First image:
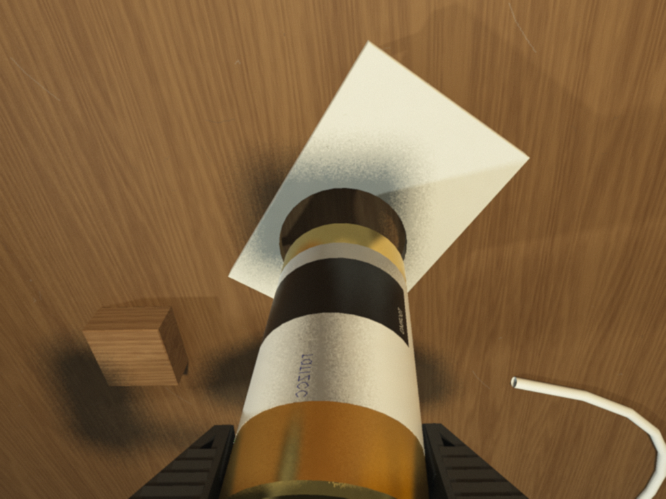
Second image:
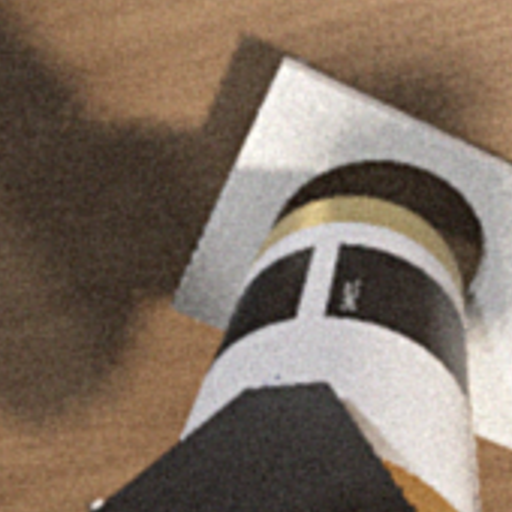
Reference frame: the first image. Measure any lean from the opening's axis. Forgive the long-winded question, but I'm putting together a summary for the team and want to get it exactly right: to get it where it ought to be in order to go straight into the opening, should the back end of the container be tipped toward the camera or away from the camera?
Toward

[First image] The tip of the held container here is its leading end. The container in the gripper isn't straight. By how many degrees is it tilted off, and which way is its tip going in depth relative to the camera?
3.5°, tip toward the camera

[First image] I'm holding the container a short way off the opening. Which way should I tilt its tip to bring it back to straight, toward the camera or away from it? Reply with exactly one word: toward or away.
away

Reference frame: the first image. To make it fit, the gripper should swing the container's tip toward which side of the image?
Left

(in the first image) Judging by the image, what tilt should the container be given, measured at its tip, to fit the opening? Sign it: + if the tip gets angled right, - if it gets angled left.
-2.2°

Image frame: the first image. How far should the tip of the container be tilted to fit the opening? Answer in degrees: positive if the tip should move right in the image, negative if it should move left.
-2.2°

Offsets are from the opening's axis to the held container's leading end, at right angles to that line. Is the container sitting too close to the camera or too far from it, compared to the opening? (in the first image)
Too far

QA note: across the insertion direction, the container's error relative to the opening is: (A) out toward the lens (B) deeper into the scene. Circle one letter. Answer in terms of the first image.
B

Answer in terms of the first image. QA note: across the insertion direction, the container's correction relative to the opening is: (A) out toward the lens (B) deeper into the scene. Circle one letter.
A
